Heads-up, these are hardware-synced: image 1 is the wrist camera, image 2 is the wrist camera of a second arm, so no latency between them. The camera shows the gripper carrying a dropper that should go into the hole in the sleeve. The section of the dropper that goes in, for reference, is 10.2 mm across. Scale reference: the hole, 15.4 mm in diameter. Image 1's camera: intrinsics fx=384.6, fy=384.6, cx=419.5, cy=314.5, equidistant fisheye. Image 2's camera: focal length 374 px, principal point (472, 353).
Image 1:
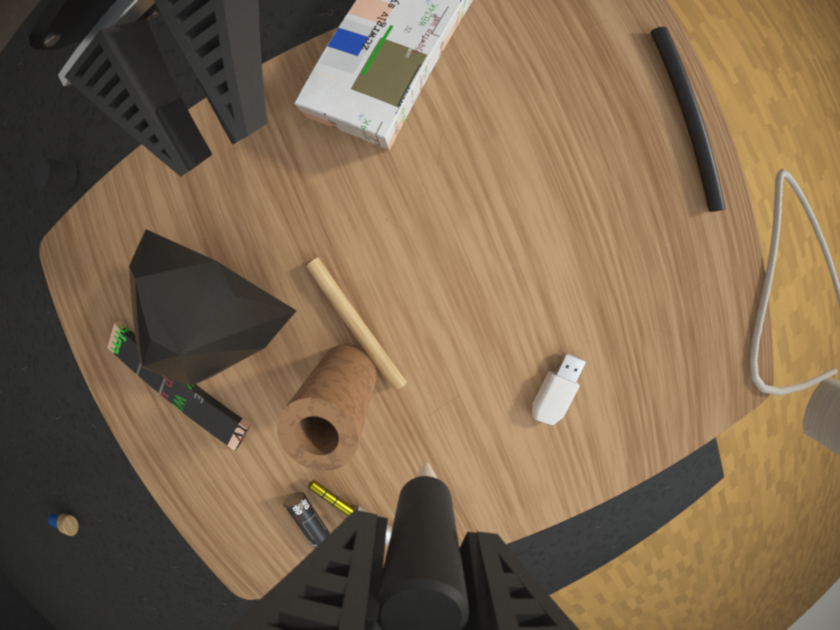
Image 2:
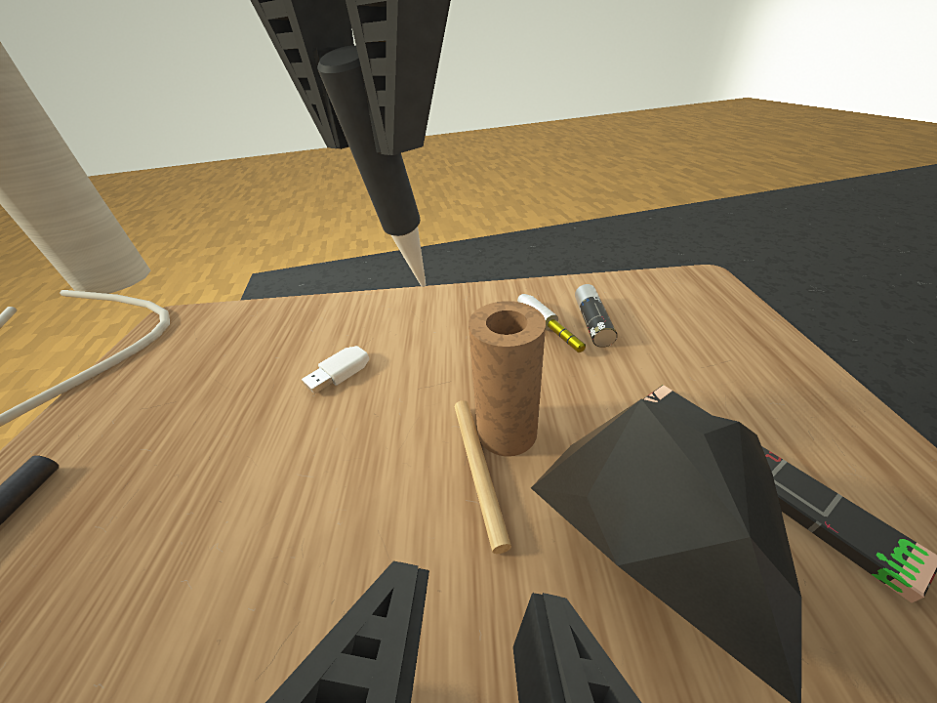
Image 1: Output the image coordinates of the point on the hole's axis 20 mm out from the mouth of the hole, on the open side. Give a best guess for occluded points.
(301, 468)
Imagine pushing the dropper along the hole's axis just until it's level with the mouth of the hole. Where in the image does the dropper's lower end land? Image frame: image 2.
(425, 299)
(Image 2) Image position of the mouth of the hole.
(506, 322)
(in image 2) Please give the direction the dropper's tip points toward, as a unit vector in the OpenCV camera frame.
[0.13, 0.54, 0.83]
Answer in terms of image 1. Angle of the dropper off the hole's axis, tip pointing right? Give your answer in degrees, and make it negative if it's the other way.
6
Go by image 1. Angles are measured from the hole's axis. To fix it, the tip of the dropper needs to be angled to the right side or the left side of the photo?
It needs to be angled to the left side.
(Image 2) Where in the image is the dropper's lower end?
(423, 285)
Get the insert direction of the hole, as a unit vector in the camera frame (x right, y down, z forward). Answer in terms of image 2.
[0.06, 0.76, 0.65]
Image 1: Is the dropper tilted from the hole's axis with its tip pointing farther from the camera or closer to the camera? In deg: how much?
farther, 16°
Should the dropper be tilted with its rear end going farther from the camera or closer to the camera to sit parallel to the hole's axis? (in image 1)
farther
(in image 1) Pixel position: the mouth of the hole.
(316, 436)
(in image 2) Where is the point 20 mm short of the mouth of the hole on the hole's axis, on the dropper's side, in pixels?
(506, 273)
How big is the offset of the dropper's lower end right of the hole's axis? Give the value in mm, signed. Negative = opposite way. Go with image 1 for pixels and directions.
37.1
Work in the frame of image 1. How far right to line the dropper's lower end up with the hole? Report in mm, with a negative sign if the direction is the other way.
-37.1
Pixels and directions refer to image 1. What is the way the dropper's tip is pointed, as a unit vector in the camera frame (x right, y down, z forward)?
[0.02, 0.10, 1.00]
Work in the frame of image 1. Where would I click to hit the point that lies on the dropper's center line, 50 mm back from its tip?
(424, 535)
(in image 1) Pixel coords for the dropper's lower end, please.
(426, 465)
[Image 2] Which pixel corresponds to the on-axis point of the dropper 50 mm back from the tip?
(381, 166)
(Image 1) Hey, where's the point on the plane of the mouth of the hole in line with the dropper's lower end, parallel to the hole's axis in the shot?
(425, 454)
